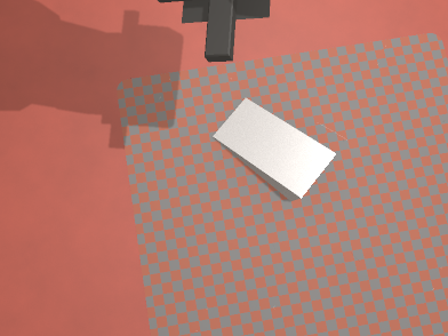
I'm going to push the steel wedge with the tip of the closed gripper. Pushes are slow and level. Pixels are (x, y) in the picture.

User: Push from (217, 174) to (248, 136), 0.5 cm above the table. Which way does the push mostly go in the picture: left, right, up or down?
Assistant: up

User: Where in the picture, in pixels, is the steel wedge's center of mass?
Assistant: (281, 155)

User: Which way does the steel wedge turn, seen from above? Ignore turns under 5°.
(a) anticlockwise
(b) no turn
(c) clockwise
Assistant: c
